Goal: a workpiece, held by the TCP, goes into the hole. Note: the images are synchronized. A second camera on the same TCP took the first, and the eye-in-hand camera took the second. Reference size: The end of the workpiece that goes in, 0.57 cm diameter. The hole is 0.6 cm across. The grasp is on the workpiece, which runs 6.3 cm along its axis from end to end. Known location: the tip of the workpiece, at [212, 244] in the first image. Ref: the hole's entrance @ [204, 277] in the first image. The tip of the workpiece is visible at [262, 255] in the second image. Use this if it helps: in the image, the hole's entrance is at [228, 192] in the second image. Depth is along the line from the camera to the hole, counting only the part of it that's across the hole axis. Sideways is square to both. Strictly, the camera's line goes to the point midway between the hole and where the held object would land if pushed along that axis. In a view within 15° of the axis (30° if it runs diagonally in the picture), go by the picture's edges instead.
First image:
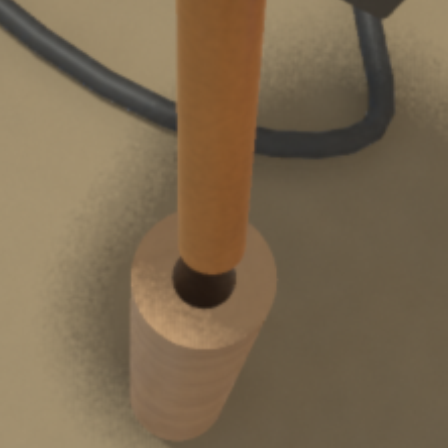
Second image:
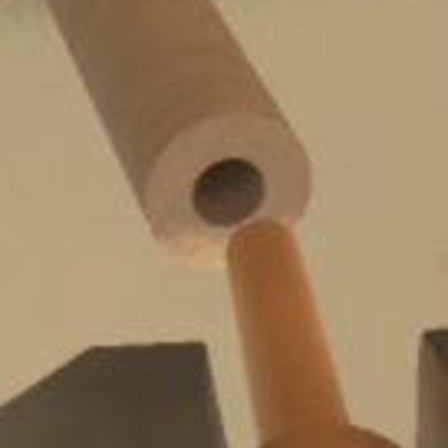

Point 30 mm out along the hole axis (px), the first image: [231, 162]
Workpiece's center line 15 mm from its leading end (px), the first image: [216, 135]
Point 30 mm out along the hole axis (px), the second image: [338, 396]
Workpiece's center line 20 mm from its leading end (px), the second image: [285, 353]
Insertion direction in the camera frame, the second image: [-0.16, -0.61, 0.78]
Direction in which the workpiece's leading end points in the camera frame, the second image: [0.04, -0.46, 0.89]
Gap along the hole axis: 10 mm
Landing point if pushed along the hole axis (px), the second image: [228, 192]
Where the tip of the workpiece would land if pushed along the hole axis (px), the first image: [204, 277]
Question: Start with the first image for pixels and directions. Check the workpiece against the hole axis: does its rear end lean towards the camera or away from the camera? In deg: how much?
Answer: Away, 14.1 deg
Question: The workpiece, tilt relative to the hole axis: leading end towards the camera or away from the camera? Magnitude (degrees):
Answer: Towards, 14.1 deg
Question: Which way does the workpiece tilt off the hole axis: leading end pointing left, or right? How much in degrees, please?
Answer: Right, 5.8 deg
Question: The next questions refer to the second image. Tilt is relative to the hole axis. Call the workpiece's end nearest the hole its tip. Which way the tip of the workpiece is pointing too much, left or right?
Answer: It points too much to the right.
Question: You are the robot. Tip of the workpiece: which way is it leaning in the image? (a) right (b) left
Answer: a
